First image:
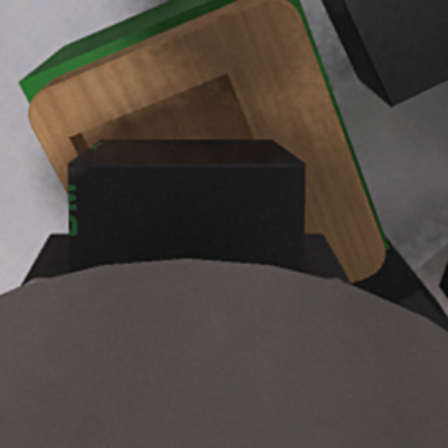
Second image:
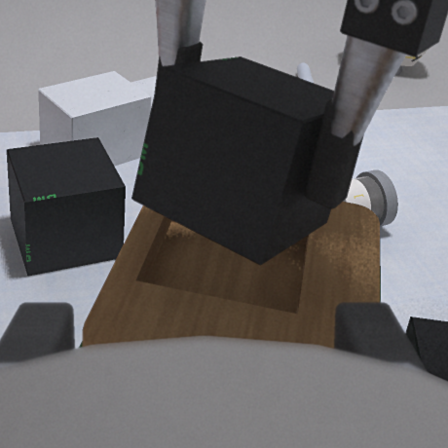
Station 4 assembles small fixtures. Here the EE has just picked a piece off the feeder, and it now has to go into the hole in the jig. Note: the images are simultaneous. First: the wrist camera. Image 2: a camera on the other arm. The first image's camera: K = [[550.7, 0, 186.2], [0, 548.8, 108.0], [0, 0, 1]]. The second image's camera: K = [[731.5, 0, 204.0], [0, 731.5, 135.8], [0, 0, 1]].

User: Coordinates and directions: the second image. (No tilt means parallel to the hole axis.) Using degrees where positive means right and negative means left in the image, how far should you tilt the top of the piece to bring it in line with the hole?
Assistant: -7°
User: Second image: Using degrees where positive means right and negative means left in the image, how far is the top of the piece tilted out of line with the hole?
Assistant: 7°
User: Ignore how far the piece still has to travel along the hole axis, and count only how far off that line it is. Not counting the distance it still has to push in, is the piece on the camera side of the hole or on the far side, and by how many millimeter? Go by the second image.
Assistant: On the camera side, 4.5 mm.
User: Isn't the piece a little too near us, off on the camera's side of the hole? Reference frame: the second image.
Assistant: Yes
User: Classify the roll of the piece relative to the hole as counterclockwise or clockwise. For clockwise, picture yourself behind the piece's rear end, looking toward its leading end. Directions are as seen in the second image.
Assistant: Clockwise
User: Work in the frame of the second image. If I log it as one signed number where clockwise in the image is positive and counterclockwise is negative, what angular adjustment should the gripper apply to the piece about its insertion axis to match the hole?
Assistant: -23°
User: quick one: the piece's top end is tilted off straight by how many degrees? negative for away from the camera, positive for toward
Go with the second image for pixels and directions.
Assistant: -12°
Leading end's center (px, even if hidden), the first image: [186, 223]
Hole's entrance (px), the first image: [180, 179]
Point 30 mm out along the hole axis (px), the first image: [176, 241]
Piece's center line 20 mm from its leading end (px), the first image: [186, 250]
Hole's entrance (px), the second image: [229, 247]
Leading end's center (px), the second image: [232, 212]
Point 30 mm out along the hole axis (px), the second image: [241, 155]
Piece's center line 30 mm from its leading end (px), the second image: [261, 106]
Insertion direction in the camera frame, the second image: [-0.08, 0.87, 0.49]
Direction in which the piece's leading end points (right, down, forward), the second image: [-0.23, 0.92, 0.31]
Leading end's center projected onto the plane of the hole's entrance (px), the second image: [227, 256]
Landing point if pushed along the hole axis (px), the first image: [187, 194]
